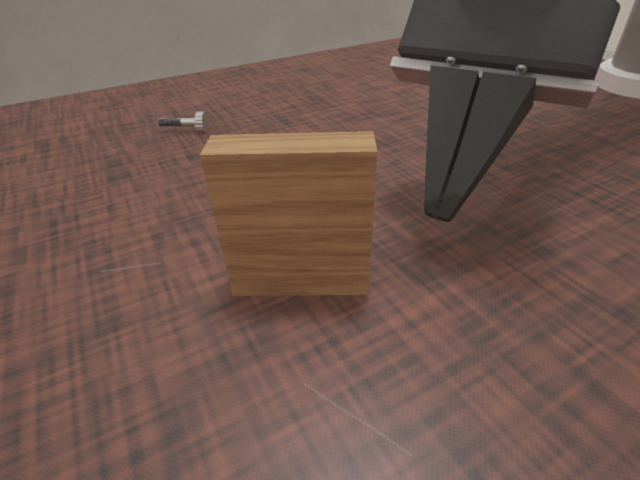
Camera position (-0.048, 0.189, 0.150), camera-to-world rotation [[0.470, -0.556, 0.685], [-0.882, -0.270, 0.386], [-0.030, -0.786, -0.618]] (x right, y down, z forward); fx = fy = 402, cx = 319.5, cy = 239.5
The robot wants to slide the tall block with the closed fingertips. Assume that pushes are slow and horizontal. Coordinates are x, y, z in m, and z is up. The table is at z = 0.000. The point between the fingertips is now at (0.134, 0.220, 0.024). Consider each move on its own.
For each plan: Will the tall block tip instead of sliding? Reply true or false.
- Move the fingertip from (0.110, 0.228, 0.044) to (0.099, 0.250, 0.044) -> false
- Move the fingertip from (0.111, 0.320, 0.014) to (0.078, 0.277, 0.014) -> false
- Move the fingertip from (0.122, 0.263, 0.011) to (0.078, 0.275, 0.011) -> false
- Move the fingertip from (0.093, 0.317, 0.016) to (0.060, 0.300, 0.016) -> false
